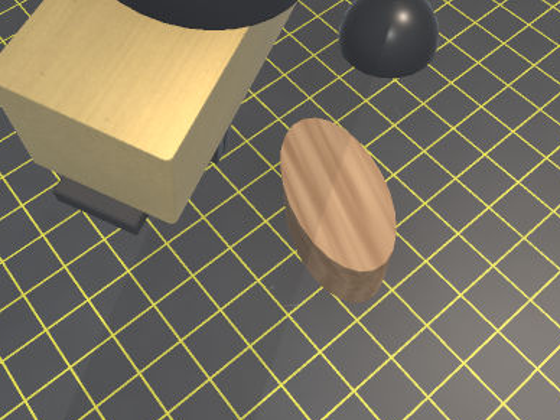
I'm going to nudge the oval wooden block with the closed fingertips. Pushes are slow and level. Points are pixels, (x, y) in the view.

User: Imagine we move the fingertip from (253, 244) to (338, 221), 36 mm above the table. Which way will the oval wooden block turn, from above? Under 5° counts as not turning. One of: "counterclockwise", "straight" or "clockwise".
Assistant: counterclockwise
